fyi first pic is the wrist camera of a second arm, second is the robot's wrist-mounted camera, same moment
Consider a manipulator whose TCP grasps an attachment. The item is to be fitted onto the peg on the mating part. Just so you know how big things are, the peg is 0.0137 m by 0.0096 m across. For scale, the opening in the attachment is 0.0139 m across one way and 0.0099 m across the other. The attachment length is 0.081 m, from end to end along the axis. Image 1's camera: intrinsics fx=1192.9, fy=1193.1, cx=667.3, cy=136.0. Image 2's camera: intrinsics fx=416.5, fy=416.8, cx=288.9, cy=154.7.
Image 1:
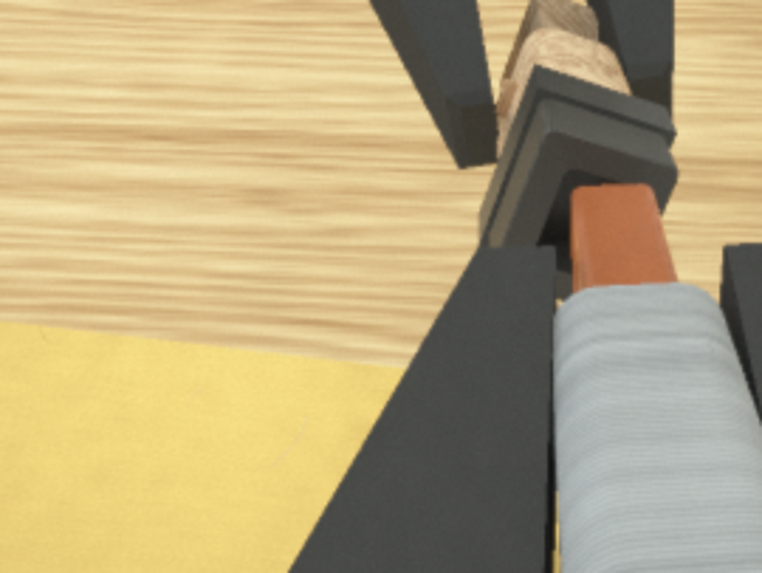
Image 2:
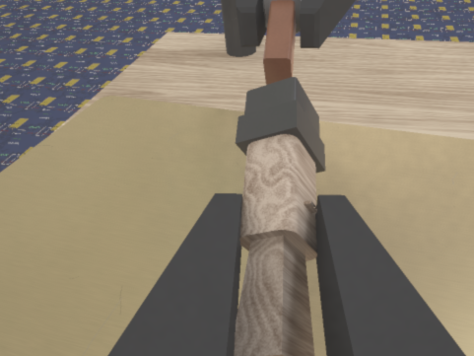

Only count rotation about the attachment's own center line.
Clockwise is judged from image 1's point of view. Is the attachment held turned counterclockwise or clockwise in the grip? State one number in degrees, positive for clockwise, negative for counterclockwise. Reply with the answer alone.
28
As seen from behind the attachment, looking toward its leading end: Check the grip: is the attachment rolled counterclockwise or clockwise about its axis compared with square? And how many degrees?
28 deg counterclockwise
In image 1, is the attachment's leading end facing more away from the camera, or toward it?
toward
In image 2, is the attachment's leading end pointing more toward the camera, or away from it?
away
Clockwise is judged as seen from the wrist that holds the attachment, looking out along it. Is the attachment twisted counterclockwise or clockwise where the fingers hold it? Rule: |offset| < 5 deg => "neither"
counterclockwise
